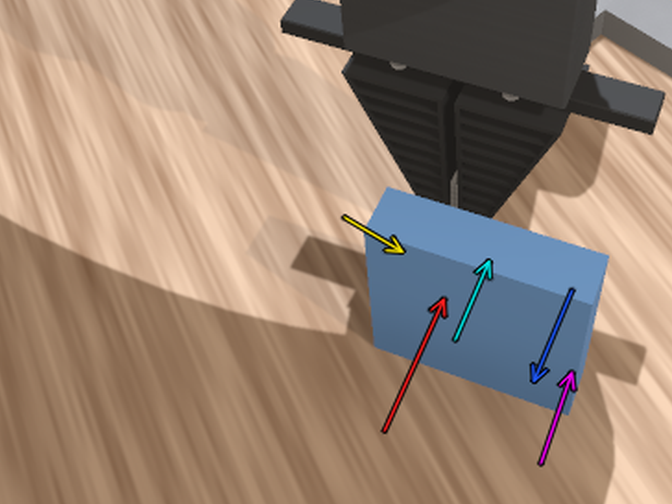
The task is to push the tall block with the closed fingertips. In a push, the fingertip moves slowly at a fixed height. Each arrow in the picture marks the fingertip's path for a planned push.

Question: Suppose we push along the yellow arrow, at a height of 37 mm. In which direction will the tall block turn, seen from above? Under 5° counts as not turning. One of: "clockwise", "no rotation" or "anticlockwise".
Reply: no rotation
